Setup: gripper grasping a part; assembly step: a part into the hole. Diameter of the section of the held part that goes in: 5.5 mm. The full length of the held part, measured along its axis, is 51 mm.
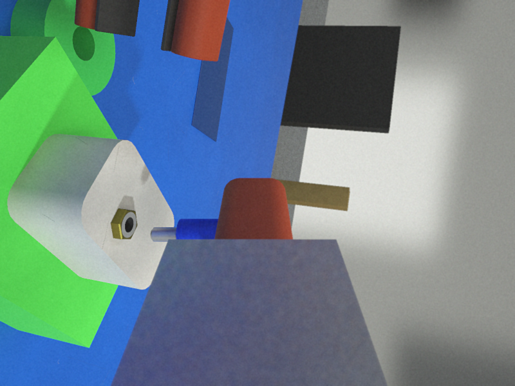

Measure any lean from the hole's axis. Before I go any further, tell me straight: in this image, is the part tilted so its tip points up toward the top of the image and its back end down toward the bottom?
No

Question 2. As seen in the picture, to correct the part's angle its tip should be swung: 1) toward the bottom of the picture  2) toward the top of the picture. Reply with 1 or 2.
2

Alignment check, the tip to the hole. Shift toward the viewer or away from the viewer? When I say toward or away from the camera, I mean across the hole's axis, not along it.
Toward

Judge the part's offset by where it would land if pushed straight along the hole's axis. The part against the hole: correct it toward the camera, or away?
toward the camera

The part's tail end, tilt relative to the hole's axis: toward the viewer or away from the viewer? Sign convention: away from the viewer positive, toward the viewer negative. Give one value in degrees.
7

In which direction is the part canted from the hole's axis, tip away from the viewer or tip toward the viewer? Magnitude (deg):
7° toward
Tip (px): (152, 234)
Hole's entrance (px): (129, 224)
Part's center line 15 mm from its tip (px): (191, 234)
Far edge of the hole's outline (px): (133, 225)
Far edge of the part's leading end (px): (154, 234)
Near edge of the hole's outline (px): (124, 224)
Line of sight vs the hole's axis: 58°
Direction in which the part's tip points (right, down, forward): [-0.99, 0.01, 0.12]
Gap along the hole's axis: 9.7 mm
